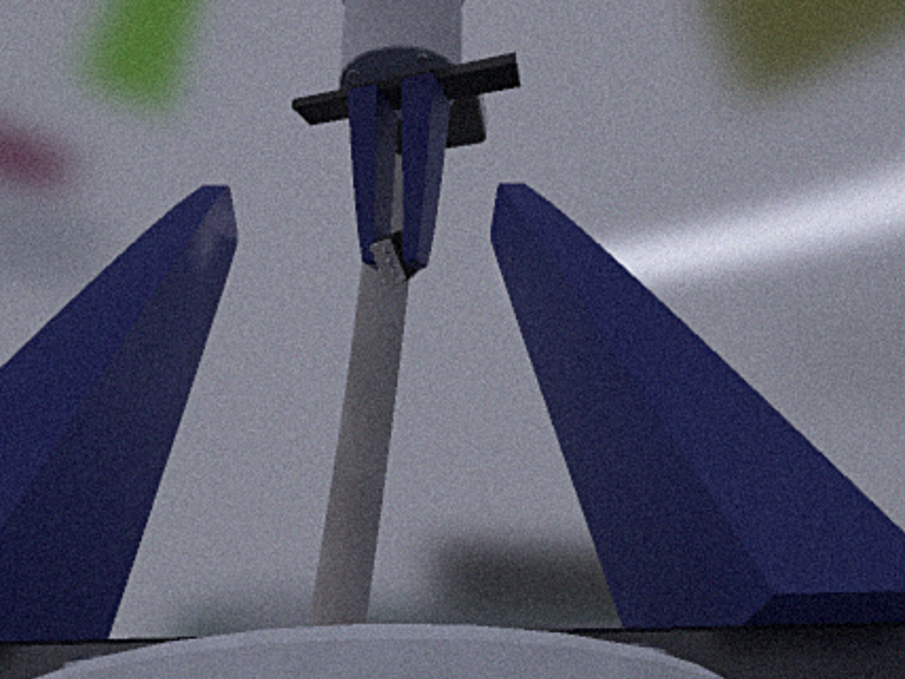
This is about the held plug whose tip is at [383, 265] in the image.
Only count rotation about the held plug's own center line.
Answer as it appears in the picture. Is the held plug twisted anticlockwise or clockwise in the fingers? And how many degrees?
16 deg anticlockwise

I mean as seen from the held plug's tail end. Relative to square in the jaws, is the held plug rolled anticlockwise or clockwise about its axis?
Clockwise

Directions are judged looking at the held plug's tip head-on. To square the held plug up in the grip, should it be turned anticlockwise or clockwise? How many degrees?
16 deg clockwise

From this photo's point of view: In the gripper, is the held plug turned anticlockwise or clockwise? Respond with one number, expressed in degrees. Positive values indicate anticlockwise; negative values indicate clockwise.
16

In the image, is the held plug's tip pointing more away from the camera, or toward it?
Toward
